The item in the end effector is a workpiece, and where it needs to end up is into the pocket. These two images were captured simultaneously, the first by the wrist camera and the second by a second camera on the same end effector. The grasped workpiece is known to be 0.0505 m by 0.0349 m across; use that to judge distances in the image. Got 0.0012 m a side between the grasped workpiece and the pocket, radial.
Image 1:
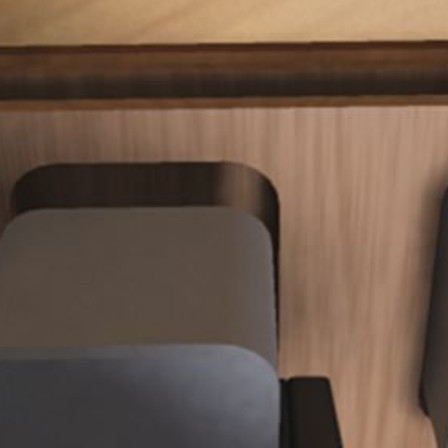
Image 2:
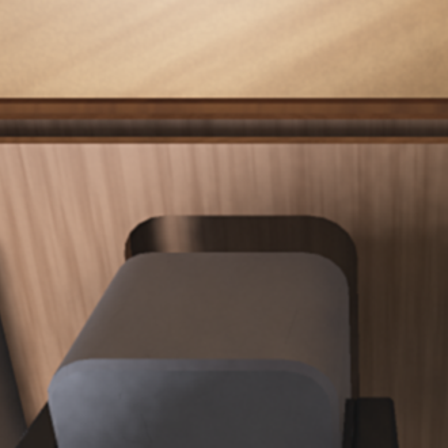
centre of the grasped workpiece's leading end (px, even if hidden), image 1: (146, 349)
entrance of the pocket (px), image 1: (153, 310)
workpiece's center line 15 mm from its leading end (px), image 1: (135, 440)
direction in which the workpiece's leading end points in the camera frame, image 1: [-0.01, -0.46, 0.89]
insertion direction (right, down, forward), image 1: [0.00, -0.47, 0.88]
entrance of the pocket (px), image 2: (249, 352)
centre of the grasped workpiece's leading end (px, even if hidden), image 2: (242, 384)
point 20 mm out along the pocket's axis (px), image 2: (224, 444)
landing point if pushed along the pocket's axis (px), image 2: (250, 352)
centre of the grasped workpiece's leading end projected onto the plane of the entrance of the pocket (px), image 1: (152, 309)
